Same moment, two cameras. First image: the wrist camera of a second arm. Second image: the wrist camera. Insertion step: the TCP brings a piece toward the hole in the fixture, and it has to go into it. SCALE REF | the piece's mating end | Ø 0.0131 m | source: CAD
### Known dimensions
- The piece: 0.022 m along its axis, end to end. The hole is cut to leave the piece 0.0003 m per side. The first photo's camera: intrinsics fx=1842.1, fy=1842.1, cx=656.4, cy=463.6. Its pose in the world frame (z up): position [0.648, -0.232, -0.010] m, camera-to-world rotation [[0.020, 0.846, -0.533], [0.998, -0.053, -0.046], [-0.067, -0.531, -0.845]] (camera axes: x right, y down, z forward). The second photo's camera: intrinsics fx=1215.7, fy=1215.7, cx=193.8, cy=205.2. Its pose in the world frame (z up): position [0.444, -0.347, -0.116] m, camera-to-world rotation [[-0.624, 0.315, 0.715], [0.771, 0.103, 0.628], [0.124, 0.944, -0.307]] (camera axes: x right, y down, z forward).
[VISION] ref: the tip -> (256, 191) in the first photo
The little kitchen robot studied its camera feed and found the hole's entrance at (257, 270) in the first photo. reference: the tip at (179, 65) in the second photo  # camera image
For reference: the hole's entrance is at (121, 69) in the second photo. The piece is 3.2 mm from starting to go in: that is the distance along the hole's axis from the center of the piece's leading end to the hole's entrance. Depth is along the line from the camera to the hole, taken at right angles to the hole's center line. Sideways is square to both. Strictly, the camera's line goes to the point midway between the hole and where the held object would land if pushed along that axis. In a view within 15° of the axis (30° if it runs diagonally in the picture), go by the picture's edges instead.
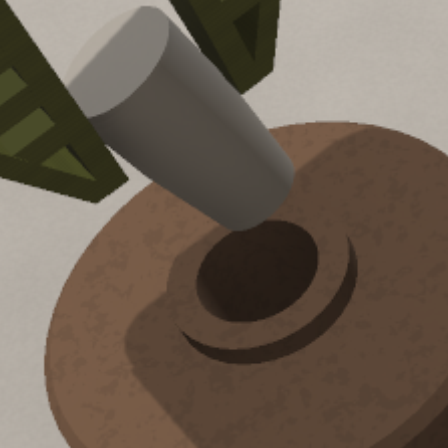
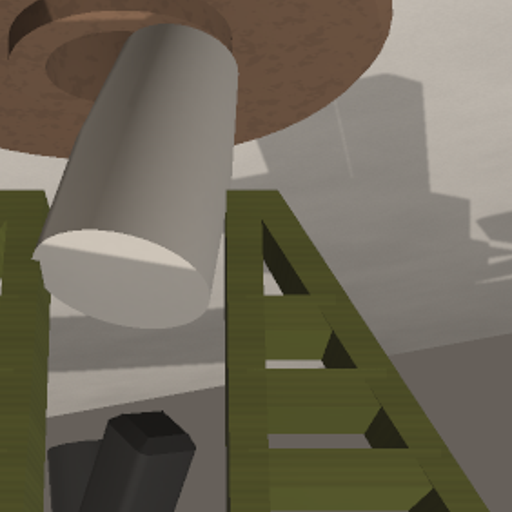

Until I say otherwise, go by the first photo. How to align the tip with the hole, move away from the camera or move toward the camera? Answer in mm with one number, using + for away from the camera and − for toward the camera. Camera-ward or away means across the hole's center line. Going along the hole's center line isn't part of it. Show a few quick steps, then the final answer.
The first photo: tip at (256, 191), hole at (257, 270)
The second photo: tip at (179, 65), hole at (121, 69)
Let g be the gap along the axis, d the offset away from the first photo's camera, and s the offset to the right in the first photo
s ≈ 4.2 mm
In the first photo it looks 7.3 mm out along the axis: 0.7 g + 0.72 d - 0.01 s = 7.3
In the second photo it looks -0.3 mm out along the axis: 0.88 g - 0.48 d + 0.06 s = -0.3
Solving: g = 3.2 mm, d = 7.1 mm
Final answer: -7.1
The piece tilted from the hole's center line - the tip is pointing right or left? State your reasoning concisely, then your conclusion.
Tip at (256, 191)
20 mm back along its center line: (129, 75)
If it were straight, that would be at (182, 62)
The difference has a component of 52.6 px left
At about 10.11 px/mm, that's 52.6 / 10.11 = 5.2 mm
Its tail end leans asin(5.2 / 20) = 15° that way, so its tip points right
Final answer: Right
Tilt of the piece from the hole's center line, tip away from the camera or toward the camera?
Toward
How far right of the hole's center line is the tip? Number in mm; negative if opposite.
4.2
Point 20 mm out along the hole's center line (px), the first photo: (182, 146)
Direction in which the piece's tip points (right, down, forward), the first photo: [0.48, 0.48, 0.74]
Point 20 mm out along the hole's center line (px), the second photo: (122, 275)
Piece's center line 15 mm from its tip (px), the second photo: (141, 206)
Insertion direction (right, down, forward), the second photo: [-0.03, -0.92, 0.38]
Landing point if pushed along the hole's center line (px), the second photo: (178, 33)
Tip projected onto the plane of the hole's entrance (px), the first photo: (266, 210)
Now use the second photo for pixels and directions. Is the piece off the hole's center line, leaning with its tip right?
Yes
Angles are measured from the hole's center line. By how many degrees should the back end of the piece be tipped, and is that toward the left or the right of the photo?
13°, toward the right.
